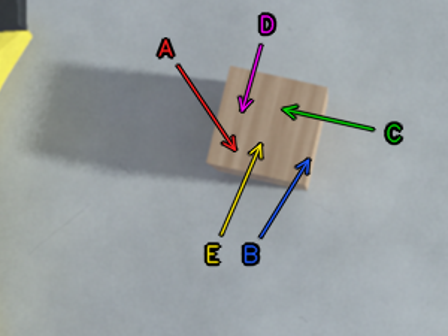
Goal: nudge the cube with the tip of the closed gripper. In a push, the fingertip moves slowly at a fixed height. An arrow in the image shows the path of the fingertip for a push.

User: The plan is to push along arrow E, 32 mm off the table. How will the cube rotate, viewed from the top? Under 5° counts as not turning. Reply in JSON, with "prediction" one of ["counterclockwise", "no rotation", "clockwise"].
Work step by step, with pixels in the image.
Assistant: The push goes from (221, 234) to (260, 144).
In the image, it goes mostly up.
The center of mass is at (270, 130).
The push's line passes through the center of mass.
Pushing up, through the center of mass, slides it with almost no turn.
Answer: {"prediction": "no rotation"}
